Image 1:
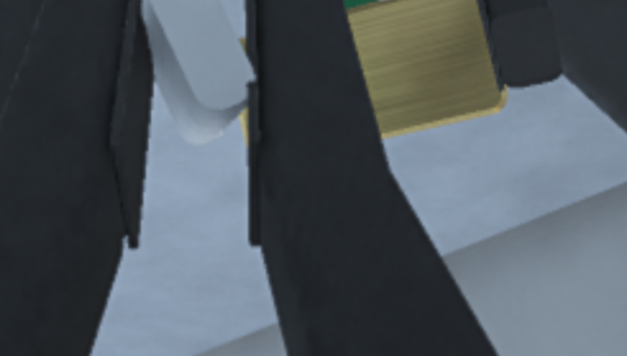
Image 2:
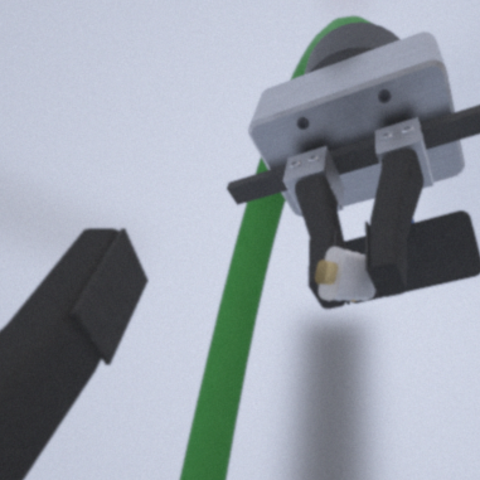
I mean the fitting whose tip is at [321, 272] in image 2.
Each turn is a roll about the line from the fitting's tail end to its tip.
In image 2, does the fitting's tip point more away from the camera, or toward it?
Toward
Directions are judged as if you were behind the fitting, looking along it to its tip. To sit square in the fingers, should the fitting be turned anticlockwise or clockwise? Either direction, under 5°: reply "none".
Clockwise
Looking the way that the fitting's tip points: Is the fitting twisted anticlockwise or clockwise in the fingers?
Anticlockwise
